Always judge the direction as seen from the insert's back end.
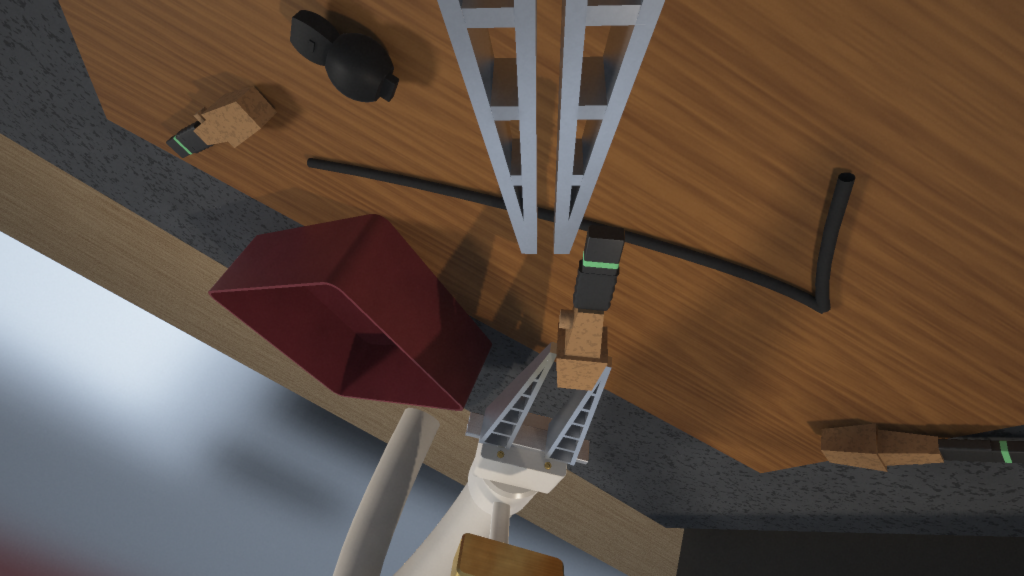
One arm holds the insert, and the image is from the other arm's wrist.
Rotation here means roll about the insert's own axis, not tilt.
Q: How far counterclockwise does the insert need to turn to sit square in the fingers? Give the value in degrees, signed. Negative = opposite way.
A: +3.4
